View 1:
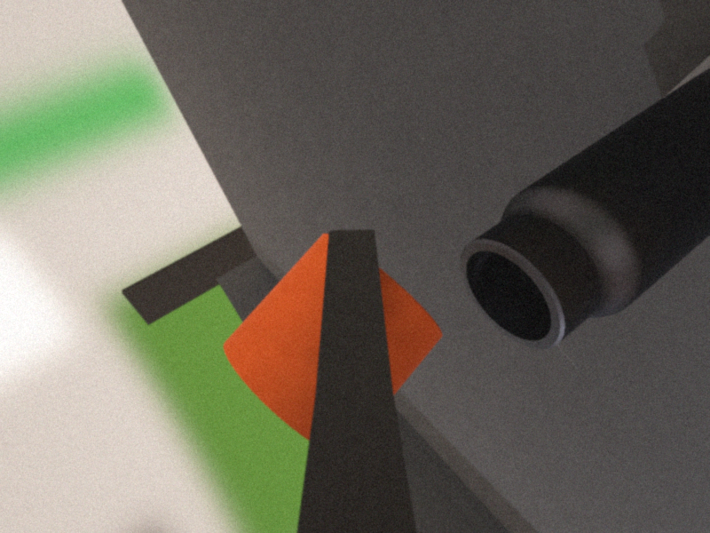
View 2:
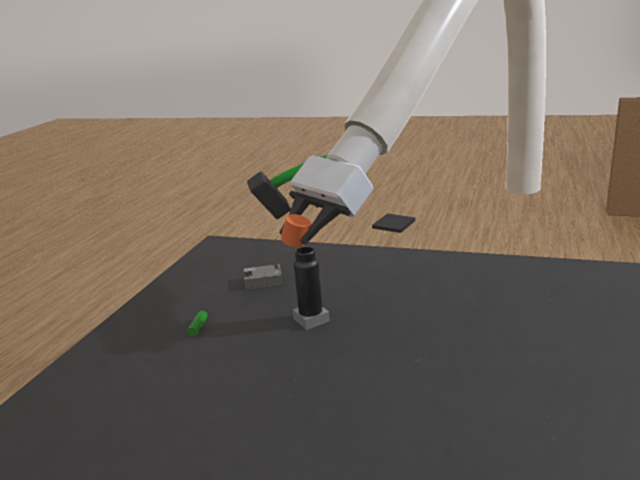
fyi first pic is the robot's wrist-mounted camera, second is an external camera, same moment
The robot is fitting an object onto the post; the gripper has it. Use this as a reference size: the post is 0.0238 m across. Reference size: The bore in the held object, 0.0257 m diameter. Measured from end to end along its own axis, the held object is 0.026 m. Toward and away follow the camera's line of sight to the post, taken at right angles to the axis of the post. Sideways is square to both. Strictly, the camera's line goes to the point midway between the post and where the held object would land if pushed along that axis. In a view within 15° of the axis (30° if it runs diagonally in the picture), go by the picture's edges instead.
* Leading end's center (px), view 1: [381, 285]
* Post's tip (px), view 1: [504, 296]
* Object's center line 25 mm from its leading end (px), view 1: [291, 389]
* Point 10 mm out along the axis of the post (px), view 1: [465, 325]
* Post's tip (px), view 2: [304, 250]
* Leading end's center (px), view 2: [293, 240]
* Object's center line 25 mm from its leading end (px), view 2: [298, 221]
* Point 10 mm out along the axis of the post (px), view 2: [304, 242]
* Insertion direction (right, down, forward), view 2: [0.08, 0.92, 0.39]
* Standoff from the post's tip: 17.3 mm
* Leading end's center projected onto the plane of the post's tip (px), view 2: [294, 254]
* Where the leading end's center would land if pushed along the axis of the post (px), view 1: [449, 240]
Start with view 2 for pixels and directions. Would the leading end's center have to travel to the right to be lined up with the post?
Yes
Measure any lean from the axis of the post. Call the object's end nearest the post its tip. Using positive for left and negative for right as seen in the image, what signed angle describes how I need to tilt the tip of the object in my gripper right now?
-18.1°
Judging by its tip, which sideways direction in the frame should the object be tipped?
Right
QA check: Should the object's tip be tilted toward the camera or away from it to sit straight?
The tip should be tilted 5.4° toward the camera.
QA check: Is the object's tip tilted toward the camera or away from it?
The tip is tilted 5.4° away from the camera.
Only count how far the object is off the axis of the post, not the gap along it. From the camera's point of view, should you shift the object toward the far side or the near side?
The far side
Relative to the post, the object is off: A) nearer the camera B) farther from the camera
A
